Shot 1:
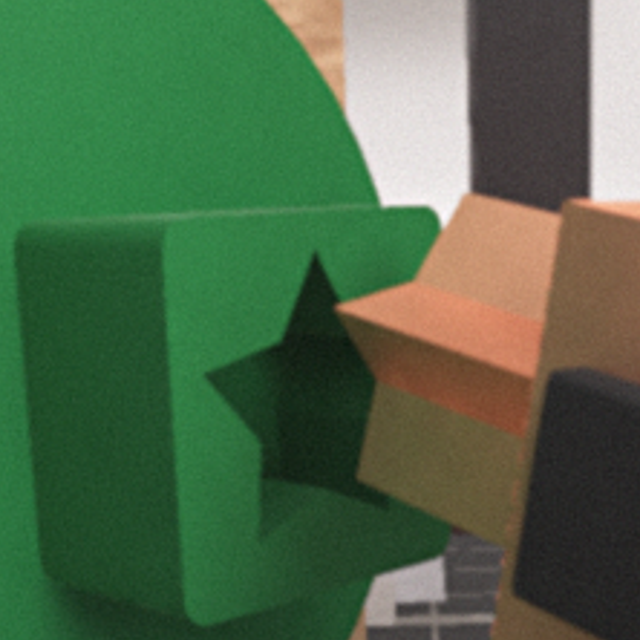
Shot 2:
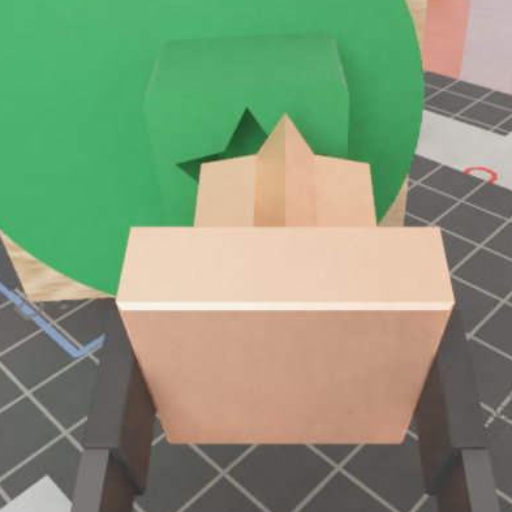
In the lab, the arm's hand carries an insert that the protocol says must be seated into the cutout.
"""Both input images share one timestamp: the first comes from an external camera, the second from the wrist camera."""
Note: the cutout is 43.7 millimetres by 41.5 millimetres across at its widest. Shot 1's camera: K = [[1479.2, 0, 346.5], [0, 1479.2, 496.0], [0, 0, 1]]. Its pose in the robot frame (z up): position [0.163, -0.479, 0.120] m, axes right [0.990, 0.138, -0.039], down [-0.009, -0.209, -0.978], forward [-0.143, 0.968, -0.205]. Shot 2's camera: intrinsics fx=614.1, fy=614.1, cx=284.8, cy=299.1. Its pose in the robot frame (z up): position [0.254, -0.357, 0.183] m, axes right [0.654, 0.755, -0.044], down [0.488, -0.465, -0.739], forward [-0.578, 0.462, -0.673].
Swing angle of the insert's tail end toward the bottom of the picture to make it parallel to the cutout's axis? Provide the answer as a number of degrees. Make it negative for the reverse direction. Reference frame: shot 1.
-11
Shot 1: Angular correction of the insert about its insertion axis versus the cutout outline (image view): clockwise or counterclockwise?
counterclockwise
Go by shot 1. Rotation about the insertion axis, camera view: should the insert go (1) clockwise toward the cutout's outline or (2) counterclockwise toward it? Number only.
2
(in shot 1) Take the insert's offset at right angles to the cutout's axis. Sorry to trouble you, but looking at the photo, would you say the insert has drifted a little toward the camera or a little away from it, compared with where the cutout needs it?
away
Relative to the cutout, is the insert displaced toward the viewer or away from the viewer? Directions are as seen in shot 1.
Away from the viewer
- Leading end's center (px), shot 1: (436, 347)
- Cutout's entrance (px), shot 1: (321, 405)
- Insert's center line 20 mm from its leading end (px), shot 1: (538, 383)
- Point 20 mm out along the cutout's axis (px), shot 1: (419, 416)
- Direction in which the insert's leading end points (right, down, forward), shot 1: [-0.65, -0.32, 0.69]
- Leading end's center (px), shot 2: (285, 181)
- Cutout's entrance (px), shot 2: (253, 181)
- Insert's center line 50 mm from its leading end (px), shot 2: (285, 341)
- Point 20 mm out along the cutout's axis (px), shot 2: (253, 221)
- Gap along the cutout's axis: 15.0 mm
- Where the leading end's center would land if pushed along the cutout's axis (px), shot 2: (283, 153)
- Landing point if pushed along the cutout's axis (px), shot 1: (363, 342)
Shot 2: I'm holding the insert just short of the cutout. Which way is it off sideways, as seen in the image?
Right.
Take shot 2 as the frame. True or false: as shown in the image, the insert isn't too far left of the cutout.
True
